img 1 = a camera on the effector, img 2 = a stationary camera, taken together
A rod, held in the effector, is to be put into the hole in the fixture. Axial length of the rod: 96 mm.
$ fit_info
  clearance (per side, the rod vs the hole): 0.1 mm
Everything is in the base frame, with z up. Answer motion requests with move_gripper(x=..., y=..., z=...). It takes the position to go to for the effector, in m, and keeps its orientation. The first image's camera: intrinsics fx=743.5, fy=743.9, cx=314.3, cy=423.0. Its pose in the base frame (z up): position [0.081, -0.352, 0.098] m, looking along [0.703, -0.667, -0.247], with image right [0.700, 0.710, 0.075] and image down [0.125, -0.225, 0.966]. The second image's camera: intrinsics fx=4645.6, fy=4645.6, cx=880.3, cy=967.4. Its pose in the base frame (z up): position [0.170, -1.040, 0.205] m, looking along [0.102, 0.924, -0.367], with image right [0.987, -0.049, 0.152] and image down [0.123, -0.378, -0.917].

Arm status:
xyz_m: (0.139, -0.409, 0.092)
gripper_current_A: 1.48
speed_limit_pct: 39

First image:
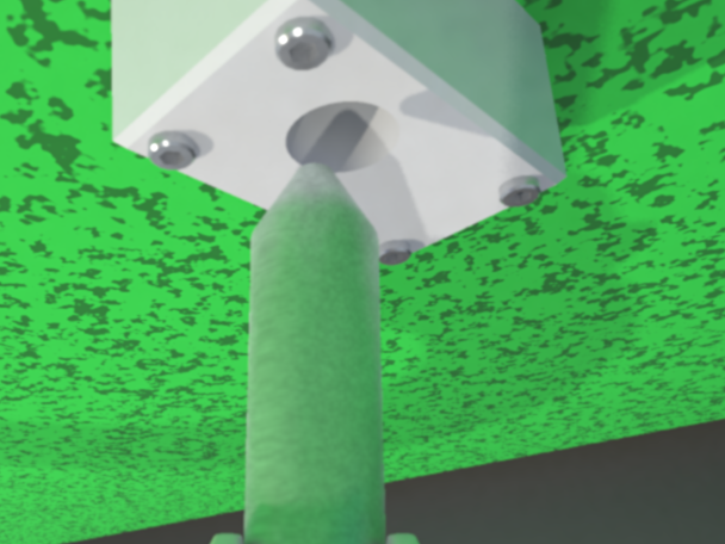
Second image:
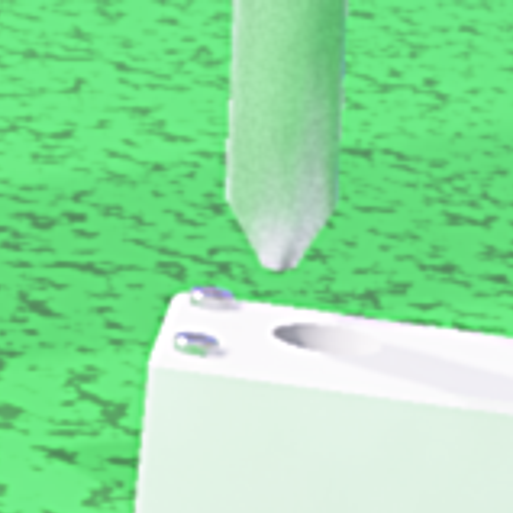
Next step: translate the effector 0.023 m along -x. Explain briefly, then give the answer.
Now at (0.139, -0.409, 0.092)
Move by (-0.023, 0.000, 0.000)
x: 0.139 - 0.023 = 0.116
y: -0.409 + 0.000 = -0.409
z: 0.092 + 0.000 = 0.092
So: move_gripper(x=0.116, y=-0.409, z=0.092)
